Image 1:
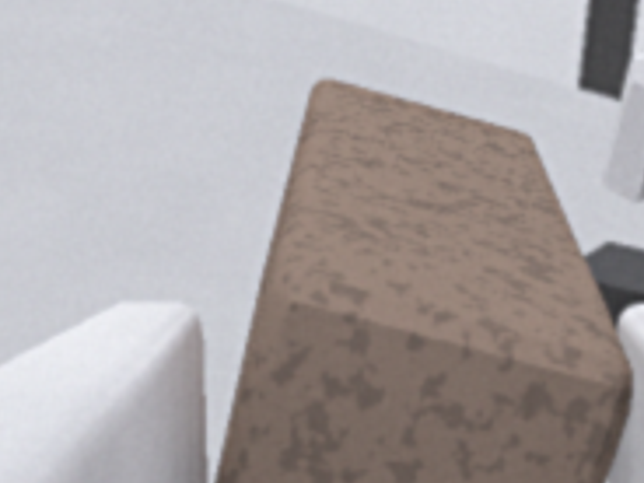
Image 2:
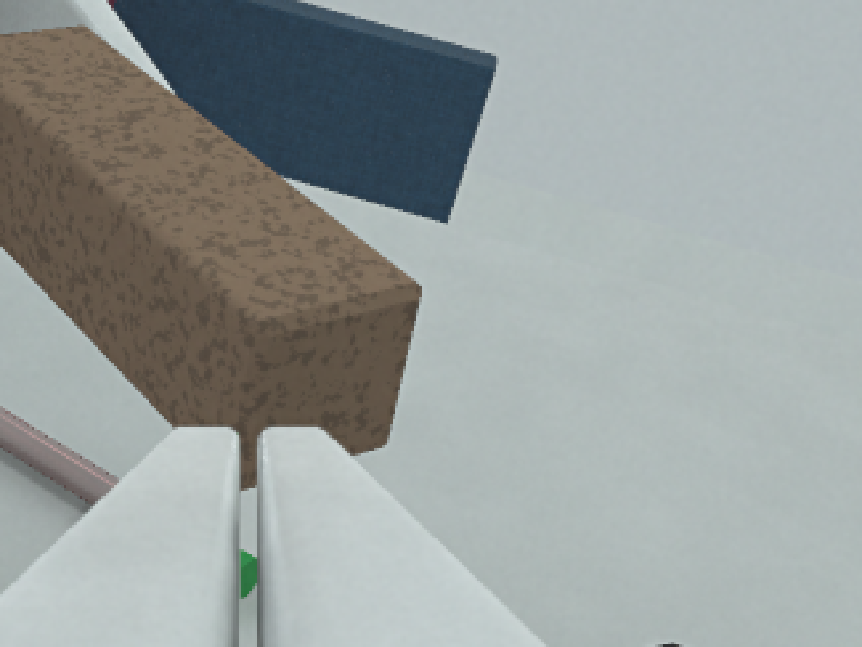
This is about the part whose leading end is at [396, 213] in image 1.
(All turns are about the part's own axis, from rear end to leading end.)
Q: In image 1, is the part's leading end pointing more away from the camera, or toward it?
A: Away

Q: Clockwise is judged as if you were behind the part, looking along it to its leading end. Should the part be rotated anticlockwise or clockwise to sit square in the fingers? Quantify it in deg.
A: 15° anticlockwise

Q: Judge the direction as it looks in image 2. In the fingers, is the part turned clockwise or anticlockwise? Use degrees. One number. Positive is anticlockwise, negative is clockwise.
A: 15

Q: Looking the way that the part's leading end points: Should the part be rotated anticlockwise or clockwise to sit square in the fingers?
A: Anticlockwise
